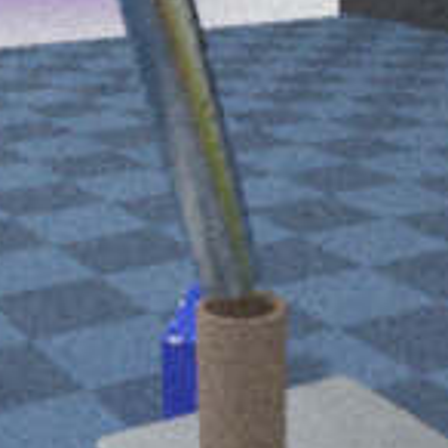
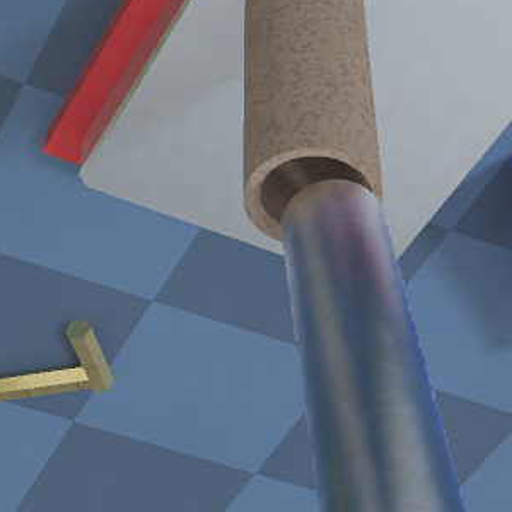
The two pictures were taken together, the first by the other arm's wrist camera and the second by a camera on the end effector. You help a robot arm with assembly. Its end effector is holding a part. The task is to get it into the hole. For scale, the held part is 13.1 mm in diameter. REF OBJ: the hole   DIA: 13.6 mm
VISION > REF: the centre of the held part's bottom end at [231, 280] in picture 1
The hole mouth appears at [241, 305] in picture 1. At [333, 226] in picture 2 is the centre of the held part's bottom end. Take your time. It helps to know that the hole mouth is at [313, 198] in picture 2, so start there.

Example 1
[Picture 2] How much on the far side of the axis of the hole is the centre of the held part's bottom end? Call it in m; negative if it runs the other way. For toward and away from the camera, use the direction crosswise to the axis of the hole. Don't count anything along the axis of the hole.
0.000
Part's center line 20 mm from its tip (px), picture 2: [352, 319]
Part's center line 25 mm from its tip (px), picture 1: [201, 167]
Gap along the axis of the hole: 0.005 m
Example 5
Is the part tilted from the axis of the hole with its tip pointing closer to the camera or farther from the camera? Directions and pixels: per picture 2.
Farther
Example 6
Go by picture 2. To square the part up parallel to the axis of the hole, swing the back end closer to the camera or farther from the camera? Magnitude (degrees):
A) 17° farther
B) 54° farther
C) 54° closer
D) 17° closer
A
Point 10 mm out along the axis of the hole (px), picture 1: [240, 256]
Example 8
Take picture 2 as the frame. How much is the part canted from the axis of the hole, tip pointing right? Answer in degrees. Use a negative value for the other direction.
-4
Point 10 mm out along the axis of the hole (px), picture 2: [315, 259]
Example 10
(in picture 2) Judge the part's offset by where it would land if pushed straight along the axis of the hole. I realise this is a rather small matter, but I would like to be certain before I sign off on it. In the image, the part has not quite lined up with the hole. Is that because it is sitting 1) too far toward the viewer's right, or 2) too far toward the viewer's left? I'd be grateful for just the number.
1
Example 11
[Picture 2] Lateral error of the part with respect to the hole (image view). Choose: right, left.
Right
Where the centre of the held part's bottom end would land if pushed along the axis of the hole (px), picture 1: [231, 302]
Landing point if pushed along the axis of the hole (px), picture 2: [331, 199]
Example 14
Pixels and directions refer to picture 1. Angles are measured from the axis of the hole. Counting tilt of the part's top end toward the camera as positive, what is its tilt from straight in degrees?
13°
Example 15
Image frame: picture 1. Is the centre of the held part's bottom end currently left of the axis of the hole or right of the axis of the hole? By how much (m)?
0.002 m left
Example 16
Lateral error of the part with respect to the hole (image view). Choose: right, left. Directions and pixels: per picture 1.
Left
